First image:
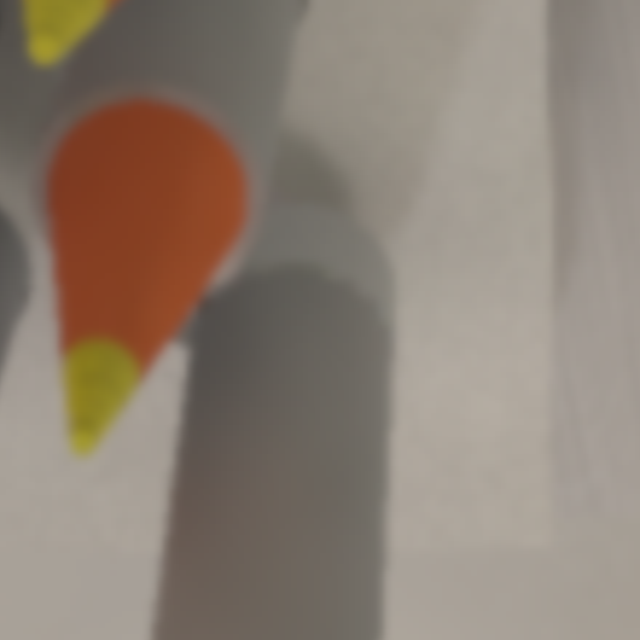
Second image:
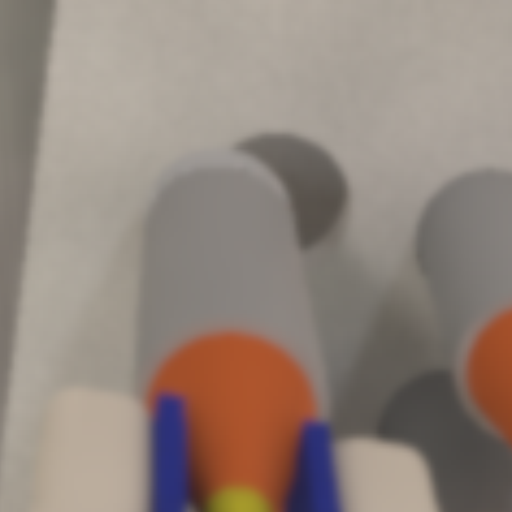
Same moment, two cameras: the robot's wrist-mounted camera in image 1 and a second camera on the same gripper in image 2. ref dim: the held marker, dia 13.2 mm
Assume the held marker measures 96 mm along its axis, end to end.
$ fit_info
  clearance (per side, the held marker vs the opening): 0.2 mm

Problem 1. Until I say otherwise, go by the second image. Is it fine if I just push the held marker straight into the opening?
No. Swing the held marker's tail end 5.7° to the far side, pivoting on its leading end. Shift the held marker 5.4 mm right and 0.6 mm to the far side. Then guide it straight in.
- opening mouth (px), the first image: (223, 265)
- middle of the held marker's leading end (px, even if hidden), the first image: (297, 284)
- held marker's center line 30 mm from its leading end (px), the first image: (275, 542)
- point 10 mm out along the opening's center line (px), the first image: (209, 329)
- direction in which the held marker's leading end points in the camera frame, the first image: [0.04, -0.63, 0.77]
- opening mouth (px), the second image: (277, 205)
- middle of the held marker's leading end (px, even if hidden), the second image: (218, 219)
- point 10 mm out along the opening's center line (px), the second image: (281, 238)
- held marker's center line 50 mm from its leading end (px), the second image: (227, 356)
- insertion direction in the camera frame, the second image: [-0.11, -0.47, 0.87]
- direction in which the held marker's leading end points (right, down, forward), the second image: [-0.11, -0.38, 0.92]
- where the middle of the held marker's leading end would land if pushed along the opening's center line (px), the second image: (217, 203)
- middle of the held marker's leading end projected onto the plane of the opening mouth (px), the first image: (302, 254)

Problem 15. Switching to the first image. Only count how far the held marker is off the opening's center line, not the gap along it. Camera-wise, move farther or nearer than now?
Farther

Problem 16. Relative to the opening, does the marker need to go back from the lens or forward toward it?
Back from the lens, 1.9 mm.
